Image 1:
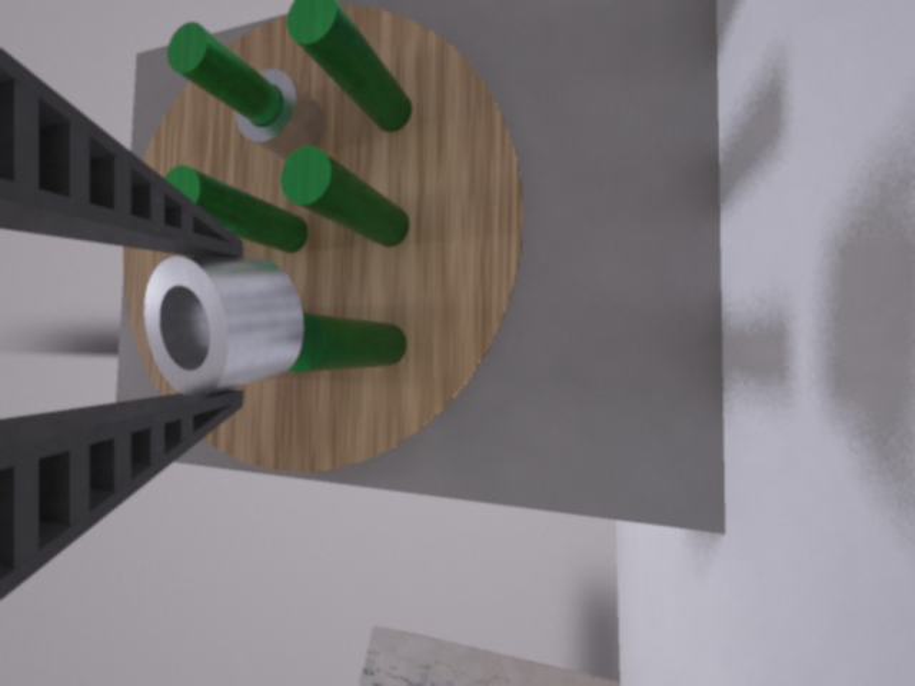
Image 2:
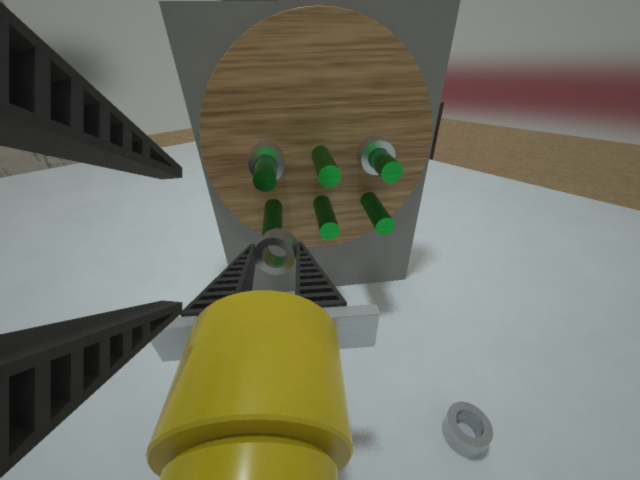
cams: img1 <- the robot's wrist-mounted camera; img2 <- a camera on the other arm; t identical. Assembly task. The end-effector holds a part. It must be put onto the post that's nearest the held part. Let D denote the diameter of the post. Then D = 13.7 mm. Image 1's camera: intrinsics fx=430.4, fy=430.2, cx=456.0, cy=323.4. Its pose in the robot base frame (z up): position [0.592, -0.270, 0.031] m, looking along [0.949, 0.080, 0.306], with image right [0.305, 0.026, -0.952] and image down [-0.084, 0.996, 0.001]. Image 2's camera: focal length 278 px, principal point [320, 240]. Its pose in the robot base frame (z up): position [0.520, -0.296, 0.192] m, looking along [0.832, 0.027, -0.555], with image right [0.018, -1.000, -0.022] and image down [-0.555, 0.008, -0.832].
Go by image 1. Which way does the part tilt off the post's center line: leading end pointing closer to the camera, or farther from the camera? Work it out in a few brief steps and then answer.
If it were straight, the part would be seen about 42° from end-on
It's seen about 53° from end-on
Its back end leans 53 - 42 = 11° farther from the camera, so its leading end points closer to the camera
Final answer: Closer
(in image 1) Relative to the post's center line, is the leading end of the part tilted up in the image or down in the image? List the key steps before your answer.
Leading end at [261, 318]
10 mm back along its center line: [212, 324]
If it were straight, that would be at [220, 314]
The difference has a component of 10.6 px down in the image
At about 5.66 px/mm, that's 10.6 / 5.66 = 1.9 mm
Its back end leans asin(1.9 / 10) = 11° that way, so its leading end points up in the image
Final answer: Up
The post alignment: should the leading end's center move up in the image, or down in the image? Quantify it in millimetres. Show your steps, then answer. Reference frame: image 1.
Leading end at [261, 318], post at [298, 342]
Gap along the axis ≈ 11.7 mm
Pushed straight on, it lands at [300, 321]
Its miss has a component of 20.6 px up in the image
Scale that way ≈ 4.48 px/mm
Offset = 20.6 / 4.48 = 4.6 mm
Final answer: 4.6 mm down
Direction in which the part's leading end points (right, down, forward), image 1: [0.48, -0.12, 0.87]
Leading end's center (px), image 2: [279, 246]
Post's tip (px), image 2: [272, 236]
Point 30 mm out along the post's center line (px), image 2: [271, 264]
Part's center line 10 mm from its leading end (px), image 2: [276, 252]
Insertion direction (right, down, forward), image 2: [-0.12, -0.55, 0.83]
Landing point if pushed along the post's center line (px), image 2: [279, 235]
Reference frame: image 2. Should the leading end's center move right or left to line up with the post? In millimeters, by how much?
4.6 mm left
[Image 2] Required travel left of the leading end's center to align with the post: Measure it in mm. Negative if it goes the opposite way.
4.6
